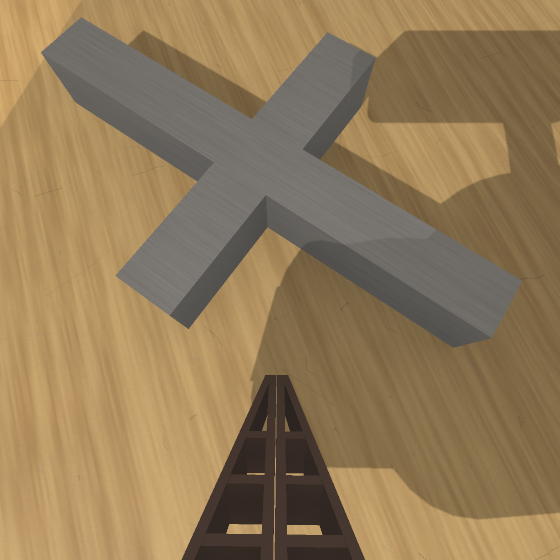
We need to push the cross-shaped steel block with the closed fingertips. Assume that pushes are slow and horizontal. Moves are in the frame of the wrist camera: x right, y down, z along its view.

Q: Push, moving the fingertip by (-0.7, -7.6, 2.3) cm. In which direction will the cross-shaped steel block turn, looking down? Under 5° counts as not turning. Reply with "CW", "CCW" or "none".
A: none

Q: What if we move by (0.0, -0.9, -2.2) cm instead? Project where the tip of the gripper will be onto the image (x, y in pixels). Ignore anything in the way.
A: (275, 374)
